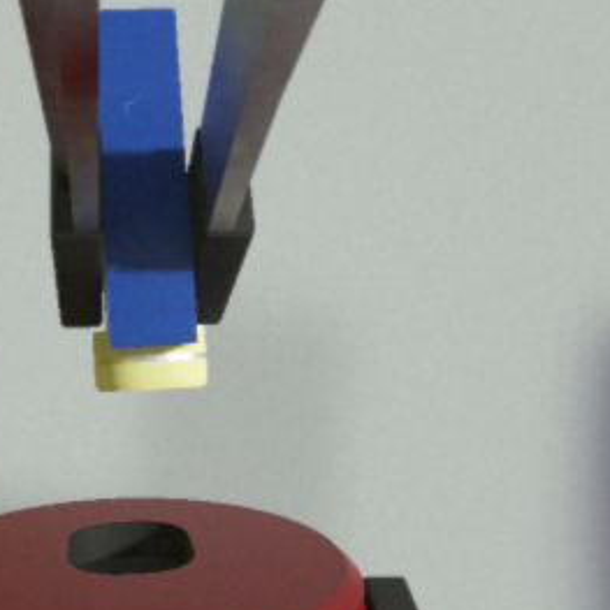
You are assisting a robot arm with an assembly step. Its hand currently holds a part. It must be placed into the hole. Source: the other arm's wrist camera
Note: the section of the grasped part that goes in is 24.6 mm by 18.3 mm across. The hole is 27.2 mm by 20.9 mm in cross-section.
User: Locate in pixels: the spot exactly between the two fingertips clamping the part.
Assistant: x=139, y=280

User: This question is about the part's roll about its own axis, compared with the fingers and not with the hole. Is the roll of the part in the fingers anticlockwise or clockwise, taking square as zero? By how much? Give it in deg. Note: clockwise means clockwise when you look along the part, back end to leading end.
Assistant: 0.1 degrees clockwise

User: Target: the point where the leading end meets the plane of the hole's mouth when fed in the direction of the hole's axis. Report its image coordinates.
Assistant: x=153, y=544

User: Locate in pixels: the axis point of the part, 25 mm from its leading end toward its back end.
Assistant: x=140, y=241

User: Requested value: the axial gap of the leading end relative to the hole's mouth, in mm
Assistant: 26

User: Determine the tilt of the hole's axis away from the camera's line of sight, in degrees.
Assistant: 72.0

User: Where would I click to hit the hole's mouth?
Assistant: x=129, y=545

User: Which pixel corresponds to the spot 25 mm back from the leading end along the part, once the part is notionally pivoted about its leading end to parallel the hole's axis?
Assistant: x=146, y=239

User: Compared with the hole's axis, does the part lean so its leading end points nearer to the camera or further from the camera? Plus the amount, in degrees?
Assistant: 6.7 degrees nearer

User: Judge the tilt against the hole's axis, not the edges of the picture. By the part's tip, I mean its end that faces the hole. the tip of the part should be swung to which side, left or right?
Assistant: left

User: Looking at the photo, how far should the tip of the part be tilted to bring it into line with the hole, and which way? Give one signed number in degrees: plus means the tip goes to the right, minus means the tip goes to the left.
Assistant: -2.3°

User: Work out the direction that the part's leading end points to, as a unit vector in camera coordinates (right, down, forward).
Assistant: [0.06, 0.99, -0.12]

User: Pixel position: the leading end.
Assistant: x=149, y=387

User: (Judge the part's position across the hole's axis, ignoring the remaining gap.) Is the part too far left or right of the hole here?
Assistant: right

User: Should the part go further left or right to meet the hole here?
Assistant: left
